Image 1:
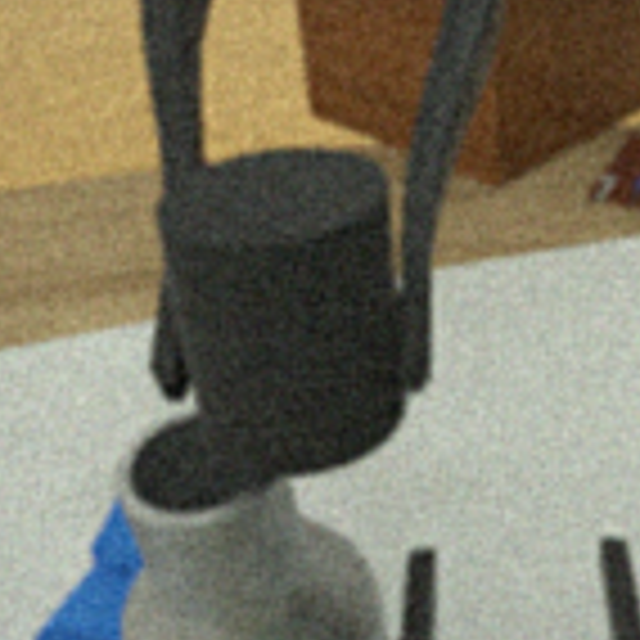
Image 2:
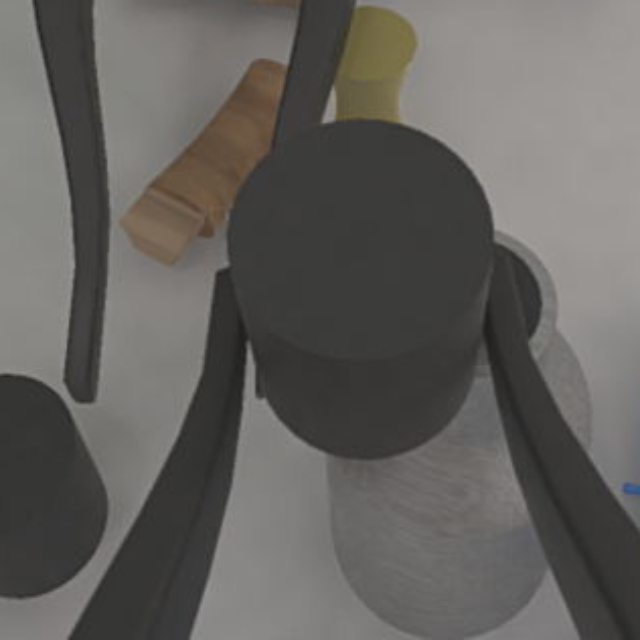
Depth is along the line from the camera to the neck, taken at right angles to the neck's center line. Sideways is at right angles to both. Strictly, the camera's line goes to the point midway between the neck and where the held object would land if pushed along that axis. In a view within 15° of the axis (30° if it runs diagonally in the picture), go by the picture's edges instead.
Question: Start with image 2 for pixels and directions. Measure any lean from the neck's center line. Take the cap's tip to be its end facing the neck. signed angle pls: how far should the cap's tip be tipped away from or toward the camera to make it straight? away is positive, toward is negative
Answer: -4.6°
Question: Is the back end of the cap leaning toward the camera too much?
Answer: Yes
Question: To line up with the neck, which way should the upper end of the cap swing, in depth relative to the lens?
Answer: Away from the lens
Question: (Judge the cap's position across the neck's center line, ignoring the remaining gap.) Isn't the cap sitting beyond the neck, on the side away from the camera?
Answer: No
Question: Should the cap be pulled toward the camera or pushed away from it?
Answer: pushed
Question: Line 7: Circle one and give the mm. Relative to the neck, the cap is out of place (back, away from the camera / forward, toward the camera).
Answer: Forward, toward the camera, 8 mm
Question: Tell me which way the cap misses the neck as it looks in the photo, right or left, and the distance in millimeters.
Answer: Left, 12 millimeters
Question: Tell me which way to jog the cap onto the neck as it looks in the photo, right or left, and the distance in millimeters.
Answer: Right, 12 millimeters
